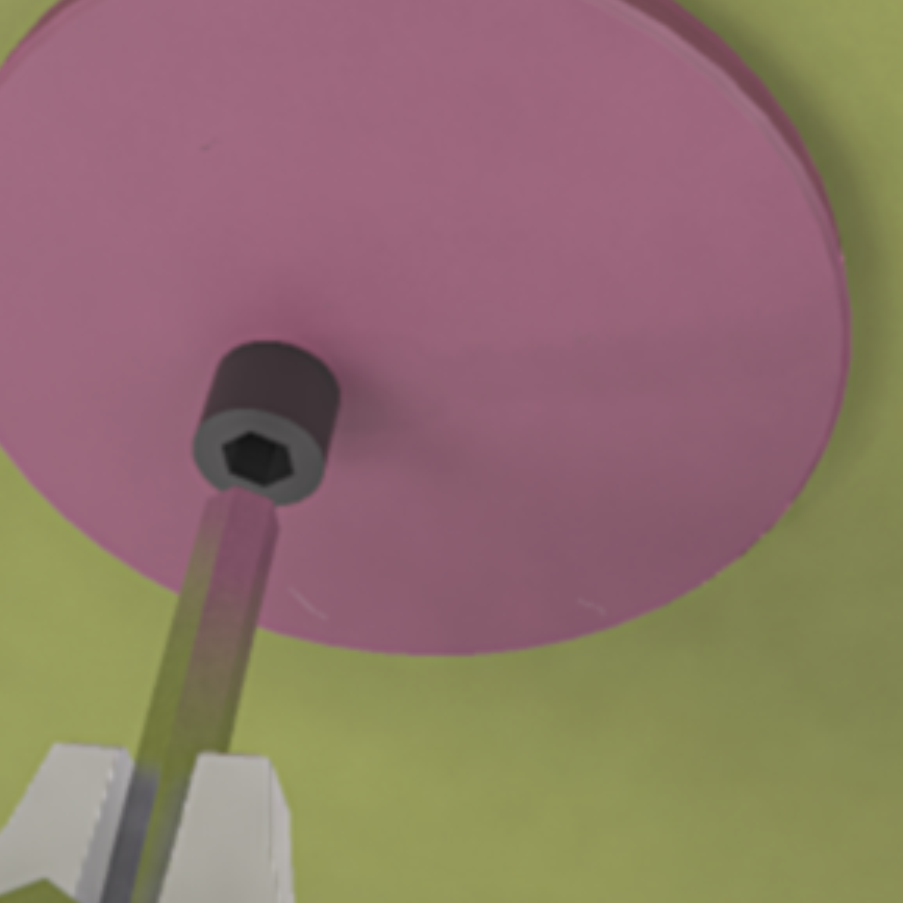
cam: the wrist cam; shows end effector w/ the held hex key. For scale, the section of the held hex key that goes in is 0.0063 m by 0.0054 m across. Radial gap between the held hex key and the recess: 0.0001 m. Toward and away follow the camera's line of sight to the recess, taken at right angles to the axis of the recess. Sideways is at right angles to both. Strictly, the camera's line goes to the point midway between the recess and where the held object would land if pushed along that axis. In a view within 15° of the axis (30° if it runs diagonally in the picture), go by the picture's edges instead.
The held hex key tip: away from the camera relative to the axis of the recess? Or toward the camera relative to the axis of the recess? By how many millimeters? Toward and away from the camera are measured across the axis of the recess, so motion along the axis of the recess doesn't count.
0.0 mm
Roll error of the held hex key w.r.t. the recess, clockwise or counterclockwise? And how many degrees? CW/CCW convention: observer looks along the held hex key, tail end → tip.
0°
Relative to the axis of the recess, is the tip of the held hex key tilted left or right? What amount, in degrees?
0°
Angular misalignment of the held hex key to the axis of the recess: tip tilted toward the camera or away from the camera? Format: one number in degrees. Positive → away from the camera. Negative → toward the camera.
0
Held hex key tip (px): (244, 510)
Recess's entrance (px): (257, 459)
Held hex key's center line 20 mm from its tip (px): (192, 715)
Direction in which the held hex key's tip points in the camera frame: [0.00, -0.63, 0.78]
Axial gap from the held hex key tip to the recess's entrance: 5.7 mm
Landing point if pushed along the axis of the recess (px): (257, 459)
